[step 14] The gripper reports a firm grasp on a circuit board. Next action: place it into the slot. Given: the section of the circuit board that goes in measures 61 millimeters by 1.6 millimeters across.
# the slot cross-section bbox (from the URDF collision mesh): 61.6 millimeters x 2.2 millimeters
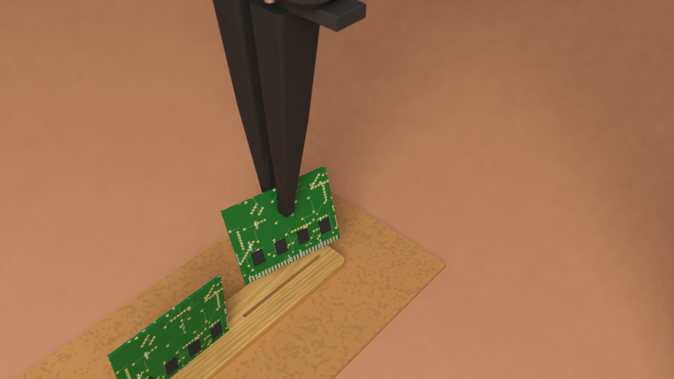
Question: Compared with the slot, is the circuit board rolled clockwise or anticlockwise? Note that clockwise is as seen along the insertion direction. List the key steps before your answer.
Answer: Across its bottom, its midline runs from (247, 283) to (338, 238)
Matched to the slot, that would run from (256, 291) to (328, 232)
So it's rolled about 18° clockwise
So: Clockwise
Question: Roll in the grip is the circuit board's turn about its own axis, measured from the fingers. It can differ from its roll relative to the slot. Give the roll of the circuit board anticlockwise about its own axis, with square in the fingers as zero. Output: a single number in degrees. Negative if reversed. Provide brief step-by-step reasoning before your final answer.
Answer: Across its bottom, its midline runs from (247, 283) to (338, 238)
Square in the fingers, that would run from (255, 291) to (328, 232)
So it's rolled about 18° clockwise
So: -18
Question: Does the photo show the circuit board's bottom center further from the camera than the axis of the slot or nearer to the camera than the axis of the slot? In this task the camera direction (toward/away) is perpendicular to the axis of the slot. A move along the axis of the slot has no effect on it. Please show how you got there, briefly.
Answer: Bottom at (294, 260), slot at (283, 284)
Gap along the axis ≈ 12.0 mm
Pushed straight in, it lands at (294, 274)
Its miss has a component of 9.5 px further from the camera
Scale that way ≈ 1.35 px/mm
Offset = 9.5 / 1.35 = 7.0 mm
So: Further
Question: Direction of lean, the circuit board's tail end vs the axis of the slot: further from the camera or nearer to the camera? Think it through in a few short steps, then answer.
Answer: Bottom at (294, 260)
50 mm back along its center line: (274, 189)
If it were straight, that would be at (292, 196)
The difference has a component of 9.7 px further from the camera
At about 1.3 px/mm, that's 9.7 / 1.3 = 7.5 mm
Its tail end leans asin(7.5 / 50) = 9° that way, so its bottom points nearer to the camera
So: Further
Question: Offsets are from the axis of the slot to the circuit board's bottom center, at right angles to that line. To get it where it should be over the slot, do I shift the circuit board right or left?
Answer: left
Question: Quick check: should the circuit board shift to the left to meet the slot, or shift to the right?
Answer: It should shift to the left.
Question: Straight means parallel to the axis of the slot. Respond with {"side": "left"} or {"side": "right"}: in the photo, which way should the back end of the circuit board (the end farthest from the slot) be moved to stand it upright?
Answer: {"side": "right"}
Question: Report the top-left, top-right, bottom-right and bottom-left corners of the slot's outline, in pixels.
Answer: (242, 314), (318, 254), (321, 256), (245, 317)
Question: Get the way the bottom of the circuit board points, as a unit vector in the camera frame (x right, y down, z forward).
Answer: [0.16, 0.82, 0.56]
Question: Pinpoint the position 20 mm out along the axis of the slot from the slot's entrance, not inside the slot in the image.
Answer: (283, 261)
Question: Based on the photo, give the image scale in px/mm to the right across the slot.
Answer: 1.7
